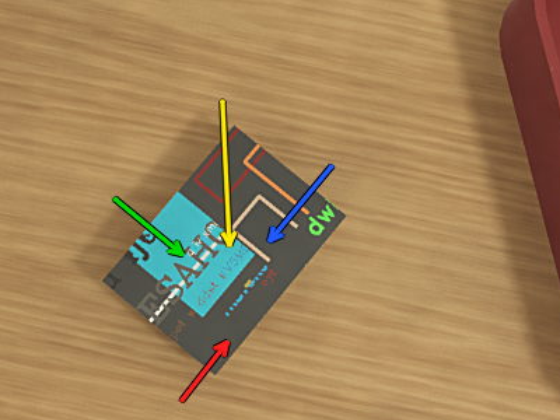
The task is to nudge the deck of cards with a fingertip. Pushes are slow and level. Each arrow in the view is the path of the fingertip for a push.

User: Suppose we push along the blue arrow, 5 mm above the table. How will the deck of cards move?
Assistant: It slides, and turns clockwise by about 5° (seen from above).
